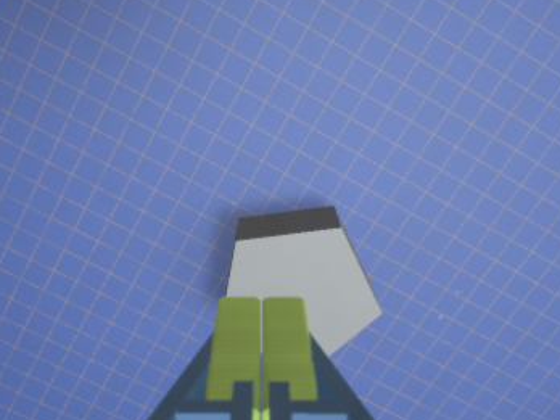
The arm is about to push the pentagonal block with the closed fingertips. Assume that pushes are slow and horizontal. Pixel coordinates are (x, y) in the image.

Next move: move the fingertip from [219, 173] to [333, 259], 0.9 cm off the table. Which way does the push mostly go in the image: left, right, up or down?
right

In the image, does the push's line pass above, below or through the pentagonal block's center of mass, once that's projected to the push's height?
Above it

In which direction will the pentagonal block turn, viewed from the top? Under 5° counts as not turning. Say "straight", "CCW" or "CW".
CW
